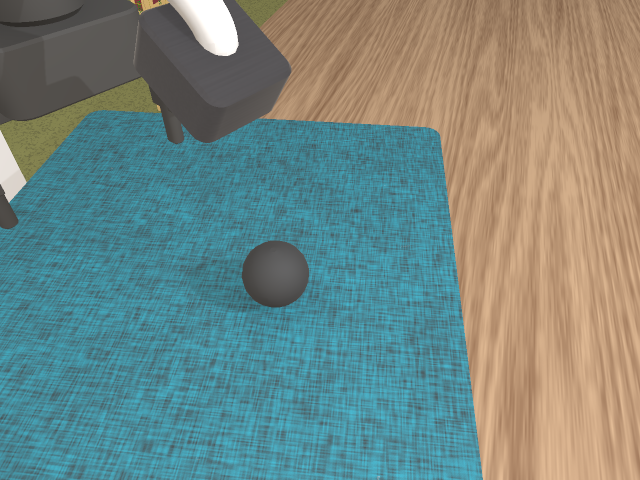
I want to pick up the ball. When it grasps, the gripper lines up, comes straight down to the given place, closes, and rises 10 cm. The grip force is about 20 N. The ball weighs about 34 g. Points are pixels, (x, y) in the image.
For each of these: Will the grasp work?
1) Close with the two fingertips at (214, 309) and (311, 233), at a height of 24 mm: Yes
